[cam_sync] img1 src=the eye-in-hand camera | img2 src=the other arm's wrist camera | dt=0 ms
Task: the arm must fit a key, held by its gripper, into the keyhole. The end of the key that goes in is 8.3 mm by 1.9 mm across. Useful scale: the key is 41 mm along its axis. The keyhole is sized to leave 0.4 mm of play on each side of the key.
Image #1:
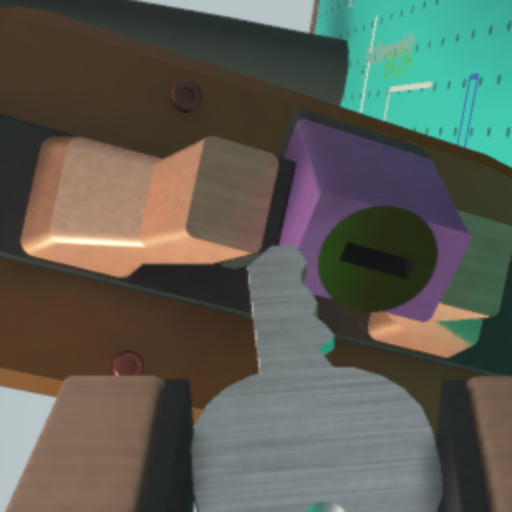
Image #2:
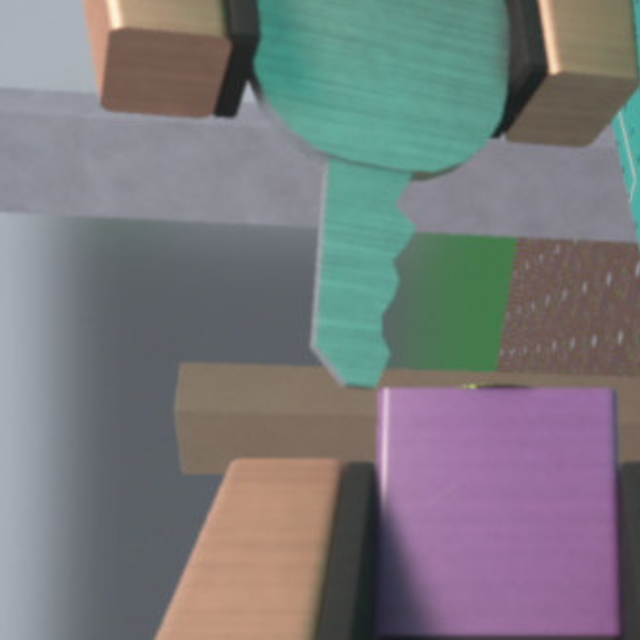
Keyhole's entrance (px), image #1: x=378, y=260
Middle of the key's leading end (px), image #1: x=283, y=251
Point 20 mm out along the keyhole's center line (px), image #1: x=414, y=361
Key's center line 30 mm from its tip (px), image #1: x=315, y=467
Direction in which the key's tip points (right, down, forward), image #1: [-0.14, -0.76, 0.63]
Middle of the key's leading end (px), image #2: x=358, y=387
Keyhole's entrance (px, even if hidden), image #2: x=497, y=415
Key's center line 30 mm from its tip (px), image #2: x=381, y=46
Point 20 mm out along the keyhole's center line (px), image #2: x=497, y=204
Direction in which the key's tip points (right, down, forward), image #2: [-0.06, 0.99, -0.09]
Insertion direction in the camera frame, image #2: [0.00, 0.96, -0.28]
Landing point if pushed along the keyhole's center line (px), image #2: x=357, y=411
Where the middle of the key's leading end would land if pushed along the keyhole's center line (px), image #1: x=280, y=242

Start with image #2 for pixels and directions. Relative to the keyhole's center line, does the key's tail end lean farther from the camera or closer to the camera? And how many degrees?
Closer, 11°

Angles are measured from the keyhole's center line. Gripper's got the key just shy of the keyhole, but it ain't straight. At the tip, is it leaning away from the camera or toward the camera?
Away

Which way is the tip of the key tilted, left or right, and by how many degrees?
Left, 3 degrees

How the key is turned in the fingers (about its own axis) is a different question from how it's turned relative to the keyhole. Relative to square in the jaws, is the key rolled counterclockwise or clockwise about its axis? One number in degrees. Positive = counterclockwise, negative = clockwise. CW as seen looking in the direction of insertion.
-1

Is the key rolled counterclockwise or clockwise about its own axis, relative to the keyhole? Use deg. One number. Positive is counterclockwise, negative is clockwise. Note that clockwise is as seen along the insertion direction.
21

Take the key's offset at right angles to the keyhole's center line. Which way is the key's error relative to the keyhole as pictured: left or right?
Left

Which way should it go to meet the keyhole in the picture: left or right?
Right

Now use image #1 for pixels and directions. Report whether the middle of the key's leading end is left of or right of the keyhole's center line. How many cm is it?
Left, 1.01 cm

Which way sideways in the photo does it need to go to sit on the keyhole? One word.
right

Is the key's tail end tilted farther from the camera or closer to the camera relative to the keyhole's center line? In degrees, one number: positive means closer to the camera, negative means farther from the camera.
-11
